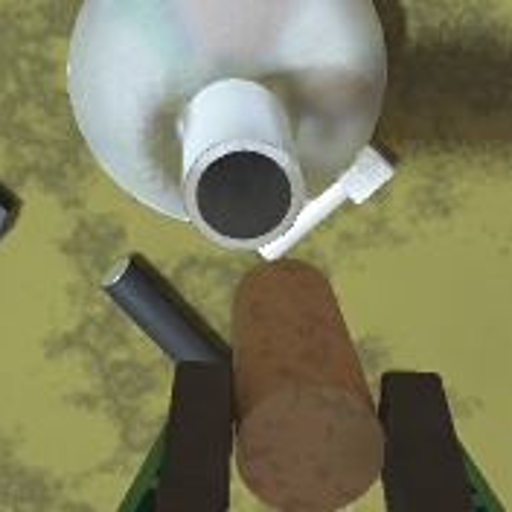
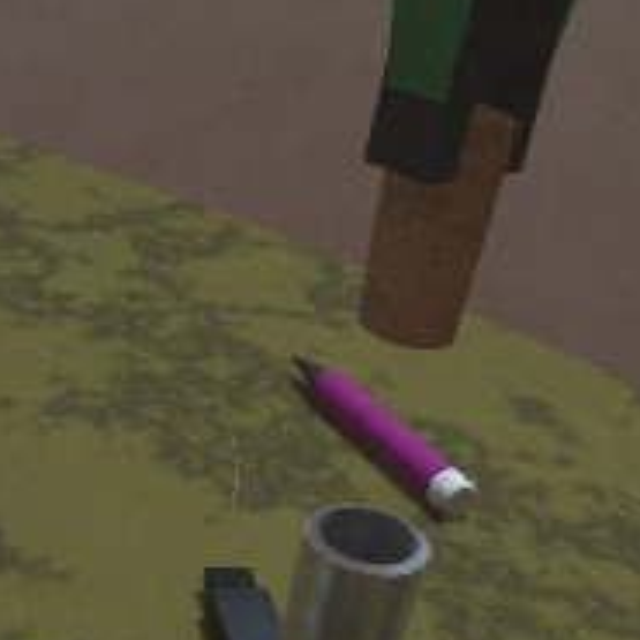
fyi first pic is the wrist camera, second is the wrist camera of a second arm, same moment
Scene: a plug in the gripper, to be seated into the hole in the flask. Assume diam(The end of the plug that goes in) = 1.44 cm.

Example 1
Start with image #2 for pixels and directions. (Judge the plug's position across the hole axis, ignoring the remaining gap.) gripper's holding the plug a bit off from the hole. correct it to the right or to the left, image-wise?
to the right

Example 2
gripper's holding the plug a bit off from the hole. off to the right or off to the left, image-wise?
to the left

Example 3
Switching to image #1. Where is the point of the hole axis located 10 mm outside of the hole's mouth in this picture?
(247, 221)

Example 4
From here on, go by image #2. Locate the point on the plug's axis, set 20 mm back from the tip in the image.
(439, 187)

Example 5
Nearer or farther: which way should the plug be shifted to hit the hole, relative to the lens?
Farther

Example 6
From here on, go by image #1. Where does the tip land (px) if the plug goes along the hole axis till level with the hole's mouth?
(264, 199)

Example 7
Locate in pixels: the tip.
(283, 305)

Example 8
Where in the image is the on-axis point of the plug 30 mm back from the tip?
(309, 447)

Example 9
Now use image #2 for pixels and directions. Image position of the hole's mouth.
(368, 535)

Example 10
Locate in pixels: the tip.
(406, 328)

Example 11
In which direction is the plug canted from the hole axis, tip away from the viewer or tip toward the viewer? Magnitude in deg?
0°

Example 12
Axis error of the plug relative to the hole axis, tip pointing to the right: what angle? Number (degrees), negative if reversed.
0

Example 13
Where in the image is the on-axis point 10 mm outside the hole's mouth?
(383, 477)

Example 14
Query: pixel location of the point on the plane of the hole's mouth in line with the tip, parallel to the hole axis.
(353, 542)

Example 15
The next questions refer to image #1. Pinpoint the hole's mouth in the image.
(243, 195)

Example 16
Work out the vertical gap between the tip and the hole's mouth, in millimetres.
34.3 mm

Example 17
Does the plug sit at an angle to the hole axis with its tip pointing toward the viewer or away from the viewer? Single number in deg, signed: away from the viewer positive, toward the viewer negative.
0
